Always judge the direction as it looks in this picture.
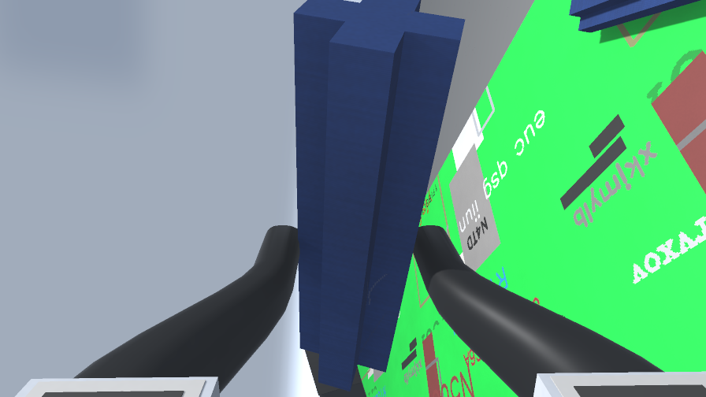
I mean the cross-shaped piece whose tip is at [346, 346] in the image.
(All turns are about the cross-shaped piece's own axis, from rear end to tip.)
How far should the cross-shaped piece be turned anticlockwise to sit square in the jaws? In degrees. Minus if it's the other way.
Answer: 16.1

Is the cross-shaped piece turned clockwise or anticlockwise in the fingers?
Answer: clockwise
